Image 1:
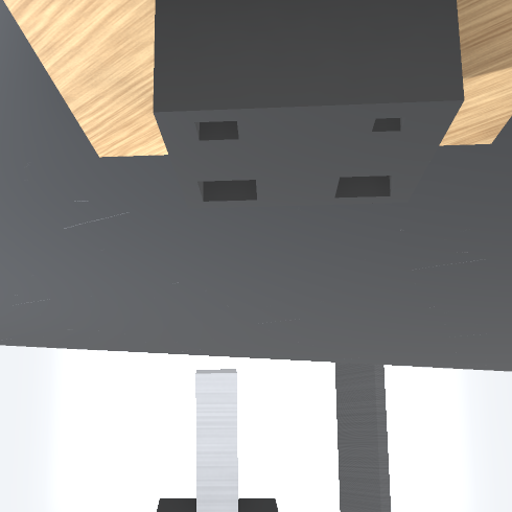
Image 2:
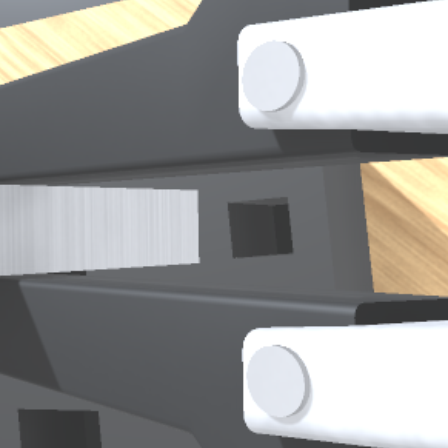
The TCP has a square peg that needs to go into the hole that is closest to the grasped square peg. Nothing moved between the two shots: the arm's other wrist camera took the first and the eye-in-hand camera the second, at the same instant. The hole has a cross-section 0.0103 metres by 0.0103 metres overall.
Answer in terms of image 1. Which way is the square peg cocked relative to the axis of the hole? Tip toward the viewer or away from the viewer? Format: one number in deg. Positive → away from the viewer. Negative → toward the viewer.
-12
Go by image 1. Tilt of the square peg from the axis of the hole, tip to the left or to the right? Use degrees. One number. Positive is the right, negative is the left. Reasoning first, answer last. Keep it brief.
Tip at (216, 371)
30 mm back along its center line: (217, 501)
If it were straight, that would be at (216, 506)
The difference has a component of 0.8 px to the right
At about 4.43 px/mm, that's 0.8 / 4.43 = 0.2 mm
Its tail end leans asin(0.2 / 30) = 0° that way
So: 0
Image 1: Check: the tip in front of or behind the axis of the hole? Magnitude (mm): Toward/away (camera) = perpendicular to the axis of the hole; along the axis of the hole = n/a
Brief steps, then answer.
Image 1: tip at (216, 371), hole at (217, 131)
Image 2: tip at (164, 226), hole at (259, 228)
Let g be the gap along the axis, d the offset away from image 1's camera, and s the offset to the right in image 1
s ≈ -0.3 mm
In image 1 it looks 53.5 mm out along the axis: 0.9 g + 0.43 d = 53.5
In image 2 it looks 11.4 mm out along the axis: 0.24 g + 0.97 d = 11.4
Solving: g = 61.0 mm, d = -3.4 mm
So: 3.4 mm in front
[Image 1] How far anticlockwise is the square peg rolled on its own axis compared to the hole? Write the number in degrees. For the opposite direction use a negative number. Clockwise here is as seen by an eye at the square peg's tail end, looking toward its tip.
-5
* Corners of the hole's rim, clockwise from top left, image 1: (194, 122), (236, 120), (239, 139), (199, 140)
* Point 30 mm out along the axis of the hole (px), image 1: (217, 245)
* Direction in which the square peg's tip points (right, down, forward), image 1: [-0.01, -1.00, 0.00]
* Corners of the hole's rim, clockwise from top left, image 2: (227, 202), (287, 196), (293, 254), (232, 258)
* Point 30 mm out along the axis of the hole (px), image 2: (210, 228)
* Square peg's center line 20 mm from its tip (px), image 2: (76, 228)
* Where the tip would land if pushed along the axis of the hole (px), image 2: (277, 226)
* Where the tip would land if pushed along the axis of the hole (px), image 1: (216, 125)
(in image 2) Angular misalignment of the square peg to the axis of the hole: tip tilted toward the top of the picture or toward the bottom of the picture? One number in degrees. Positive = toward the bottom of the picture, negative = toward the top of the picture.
0
